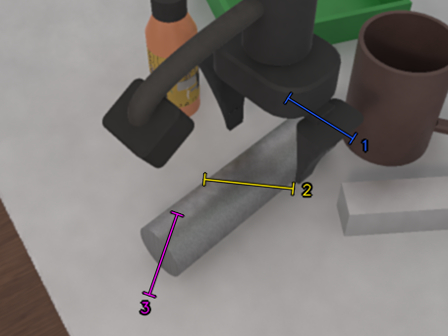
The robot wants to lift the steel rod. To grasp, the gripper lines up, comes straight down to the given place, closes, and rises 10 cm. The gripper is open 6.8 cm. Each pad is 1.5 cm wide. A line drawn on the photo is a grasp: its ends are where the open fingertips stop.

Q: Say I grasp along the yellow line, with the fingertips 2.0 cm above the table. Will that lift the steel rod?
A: No.
